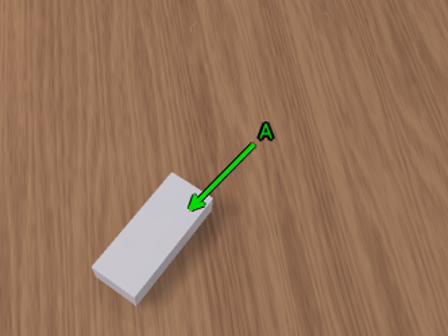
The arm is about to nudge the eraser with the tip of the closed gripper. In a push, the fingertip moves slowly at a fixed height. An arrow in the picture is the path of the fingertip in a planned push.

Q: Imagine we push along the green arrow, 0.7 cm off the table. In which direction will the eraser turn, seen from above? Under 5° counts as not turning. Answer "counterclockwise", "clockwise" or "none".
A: none
